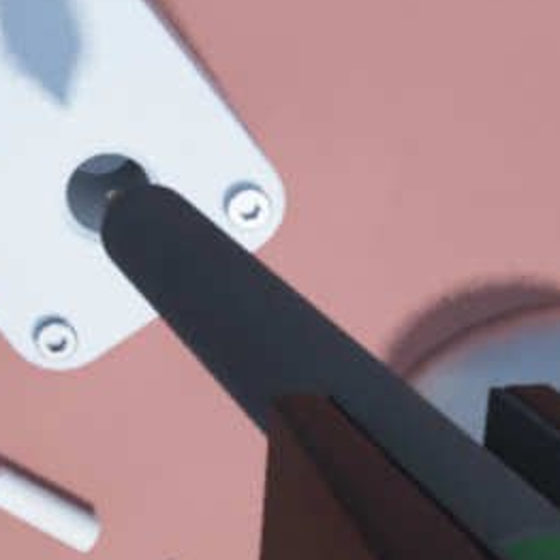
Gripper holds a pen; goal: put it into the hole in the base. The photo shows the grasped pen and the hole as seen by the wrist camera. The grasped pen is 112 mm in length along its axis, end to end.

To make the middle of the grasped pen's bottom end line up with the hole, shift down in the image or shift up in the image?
down
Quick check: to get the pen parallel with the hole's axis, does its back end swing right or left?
left
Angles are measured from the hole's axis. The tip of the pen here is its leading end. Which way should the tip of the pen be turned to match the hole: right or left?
Right
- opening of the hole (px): (109, 196)
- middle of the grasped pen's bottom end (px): (112, 195)
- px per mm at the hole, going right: 7.7
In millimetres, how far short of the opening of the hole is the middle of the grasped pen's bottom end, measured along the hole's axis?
Unclear when looking along the axis: roughly 8 to 30 mm. A side view would help.
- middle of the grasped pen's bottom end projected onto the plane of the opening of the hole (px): (106, 167)
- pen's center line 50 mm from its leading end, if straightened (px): (138, 329)
